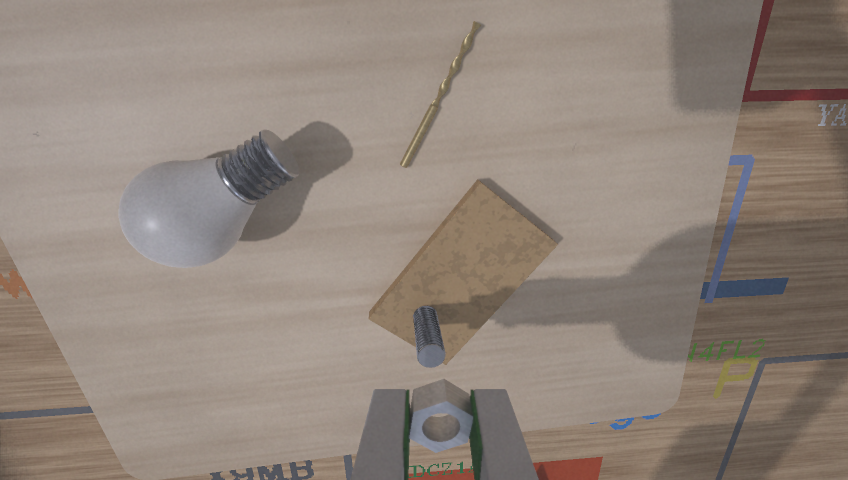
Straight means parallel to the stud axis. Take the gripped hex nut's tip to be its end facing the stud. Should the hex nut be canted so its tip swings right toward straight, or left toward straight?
Left
